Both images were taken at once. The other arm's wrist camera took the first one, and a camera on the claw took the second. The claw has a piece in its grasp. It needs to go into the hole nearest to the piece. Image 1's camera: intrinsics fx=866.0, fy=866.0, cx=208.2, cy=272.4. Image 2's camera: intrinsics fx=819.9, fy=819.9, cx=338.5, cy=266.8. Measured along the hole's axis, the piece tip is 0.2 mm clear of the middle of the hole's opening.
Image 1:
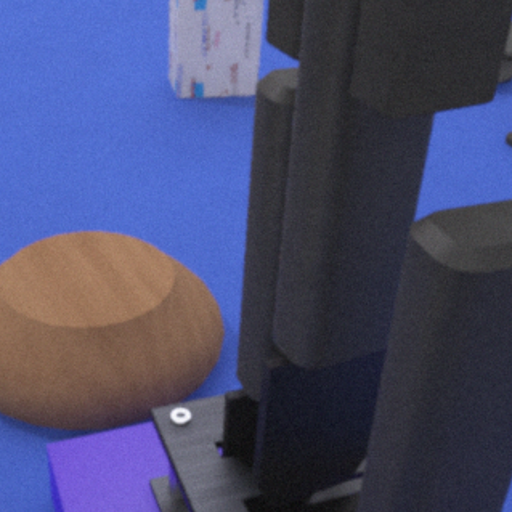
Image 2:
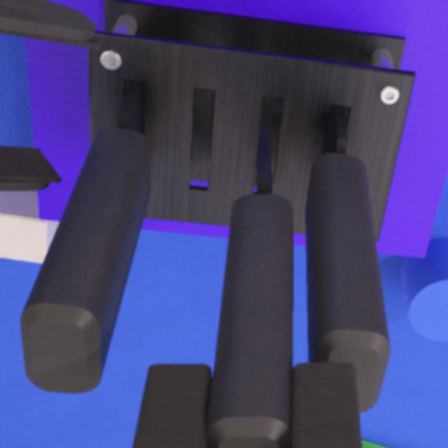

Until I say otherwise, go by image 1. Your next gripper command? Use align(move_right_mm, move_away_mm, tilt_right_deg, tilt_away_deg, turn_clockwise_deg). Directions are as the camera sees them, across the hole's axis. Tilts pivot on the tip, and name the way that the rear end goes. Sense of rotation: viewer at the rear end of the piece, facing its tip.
align(0.7, 0.4, 0, 0, 7)
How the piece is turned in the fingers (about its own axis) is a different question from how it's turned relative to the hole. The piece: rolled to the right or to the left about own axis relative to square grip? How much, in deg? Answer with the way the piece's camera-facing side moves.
0.0°
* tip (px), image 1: (310, 492)
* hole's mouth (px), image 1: (313, 492)
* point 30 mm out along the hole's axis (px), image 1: (330, 375)
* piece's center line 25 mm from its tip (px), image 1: (323, 396)
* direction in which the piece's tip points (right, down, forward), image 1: [-0.04, 0.84, 0.55]
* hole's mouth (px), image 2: (267, 149)
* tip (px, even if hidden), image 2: (267, 147)
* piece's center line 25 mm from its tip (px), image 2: (265, 200)
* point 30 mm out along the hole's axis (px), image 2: (264, 215)
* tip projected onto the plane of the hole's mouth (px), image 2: (267, 146)
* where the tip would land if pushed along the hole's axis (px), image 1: (310, 493)
